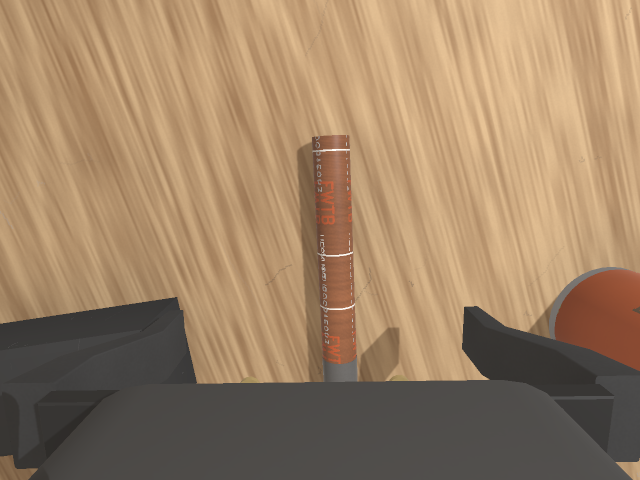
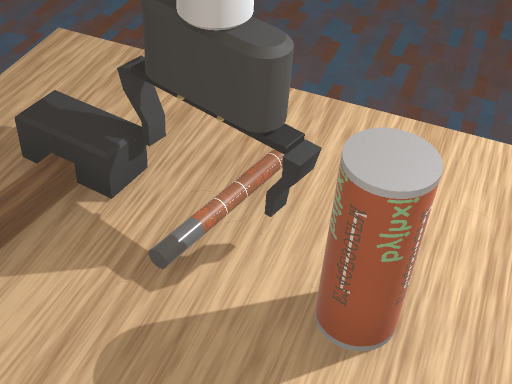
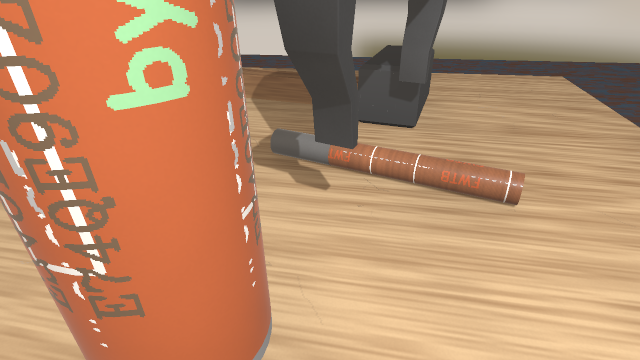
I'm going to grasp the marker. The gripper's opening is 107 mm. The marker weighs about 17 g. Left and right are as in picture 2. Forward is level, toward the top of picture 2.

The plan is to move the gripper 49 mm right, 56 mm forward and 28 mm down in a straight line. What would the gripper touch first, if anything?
Nothing
